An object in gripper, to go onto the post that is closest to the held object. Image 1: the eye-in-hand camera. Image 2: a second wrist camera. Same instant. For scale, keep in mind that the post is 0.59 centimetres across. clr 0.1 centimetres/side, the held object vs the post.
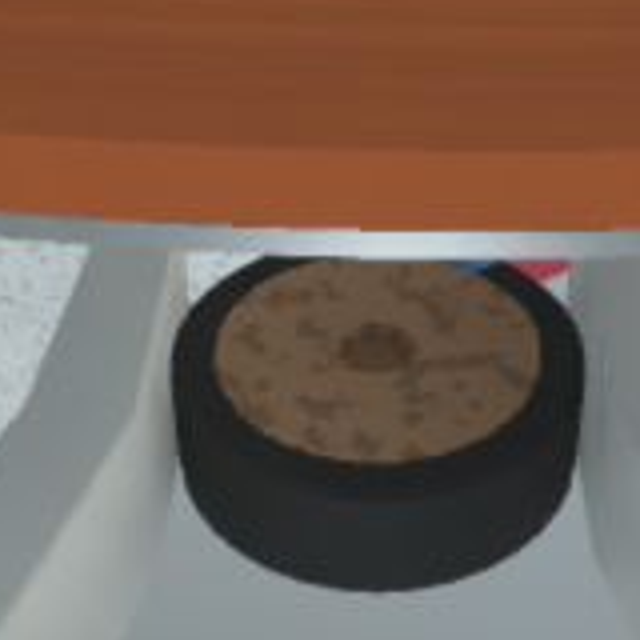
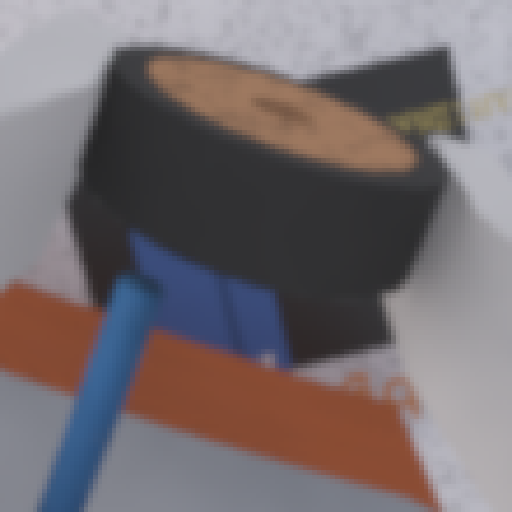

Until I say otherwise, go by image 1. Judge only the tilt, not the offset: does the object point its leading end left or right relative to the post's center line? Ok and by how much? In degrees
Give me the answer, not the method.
1° left

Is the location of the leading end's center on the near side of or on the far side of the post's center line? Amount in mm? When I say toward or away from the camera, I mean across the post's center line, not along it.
2.1 mm to the near side

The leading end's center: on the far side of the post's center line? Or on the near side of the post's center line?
near side

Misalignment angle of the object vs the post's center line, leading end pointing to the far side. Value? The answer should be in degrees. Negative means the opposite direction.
6

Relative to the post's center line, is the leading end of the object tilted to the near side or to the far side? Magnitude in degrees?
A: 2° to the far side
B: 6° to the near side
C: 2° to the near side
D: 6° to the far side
D

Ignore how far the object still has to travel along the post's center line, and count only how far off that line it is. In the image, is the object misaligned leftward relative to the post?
Yes
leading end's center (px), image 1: (377, 347)
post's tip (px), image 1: (469, 254)
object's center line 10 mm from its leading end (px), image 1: (377, 419)
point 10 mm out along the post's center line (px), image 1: (463, 327)
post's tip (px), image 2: (144, 279)
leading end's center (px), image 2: (243, 218)
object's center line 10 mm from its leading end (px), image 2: (272, 141)
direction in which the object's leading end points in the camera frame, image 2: [-0.32, 0.93, 0.15]
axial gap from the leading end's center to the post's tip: 11.5 mm
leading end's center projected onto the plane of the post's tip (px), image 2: (211, 305)
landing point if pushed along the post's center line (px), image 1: (380, 265)

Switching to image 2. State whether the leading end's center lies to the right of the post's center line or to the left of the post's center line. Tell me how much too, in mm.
8.6 mm right

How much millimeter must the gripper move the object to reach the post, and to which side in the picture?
8.6 mm to the left
